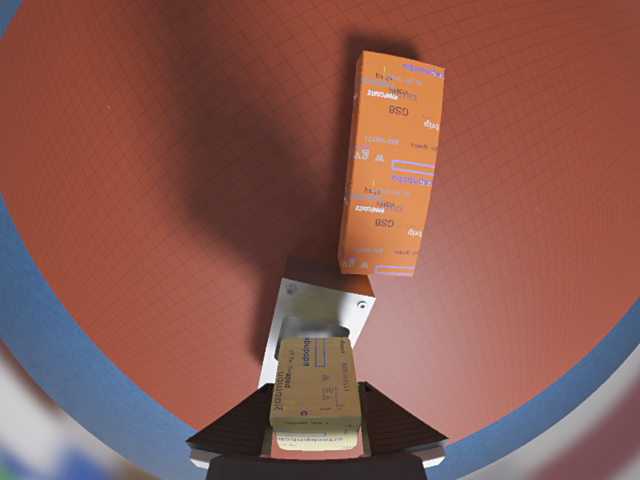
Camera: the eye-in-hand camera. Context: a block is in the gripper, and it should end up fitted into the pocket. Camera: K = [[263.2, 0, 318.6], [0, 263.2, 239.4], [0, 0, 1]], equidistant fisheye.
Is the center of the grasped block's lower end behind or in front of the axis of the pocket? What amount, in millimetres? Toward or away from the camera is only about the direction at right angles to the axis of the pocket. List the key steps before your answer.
Leading end at (316, 360), pocket at (310, 346)
Gap along the axis ≈ 6.5 mm
Pushed straight in, it lands at (316, 352)
Its miss has a component of 6.0 px away from the viewer
Scale that way ≈ 1.17 px/mm
Offset = 6.0 / 1.17 = 5.1 mm
Final answer: behind, 5.1 mm
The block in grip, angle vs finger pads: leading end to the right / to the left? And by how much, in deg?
0 degrees
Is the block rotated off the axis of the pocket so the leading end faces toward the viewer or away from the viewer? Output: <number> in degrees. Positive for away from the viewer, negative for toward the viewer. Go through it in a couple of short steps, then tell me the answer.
Leading end at (316, 360)
30 mm back along its center line: (316, 403)
If it were straight, that would be at (316, 402)
The difference has a component of 0.4 px away from the viewer
At about 1.04 px/mm, that's 0.4 / 1.04 = 0.4 mm
Its tail end leans asin(0.4 / 30) = 1° that way, so its leading end points toward the viewer
Final answer: -1
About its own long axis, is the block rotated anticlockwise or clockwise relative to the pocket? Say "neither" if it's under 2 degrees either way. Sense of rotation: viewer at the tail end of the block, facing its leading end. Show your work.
Across its leading end, its midline runs from (284, 359) to (348, 359)
Matched to the pocket, that would run from (285, 354) to (346, 364)
So it's rolled about 16° anticlockwise
Final answer: anticlockwise
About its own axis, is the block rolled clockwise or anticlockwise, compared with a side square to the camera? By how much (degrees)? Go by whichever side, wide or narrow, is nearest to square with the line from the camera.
anticlockwise, 2 degrees
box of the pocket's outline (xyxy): [272, 314, 352, 371]
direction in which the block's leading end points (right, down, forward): [-0.01, -0.38, 0.93]
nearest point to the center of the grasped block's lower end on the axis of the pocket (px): (310, 353)
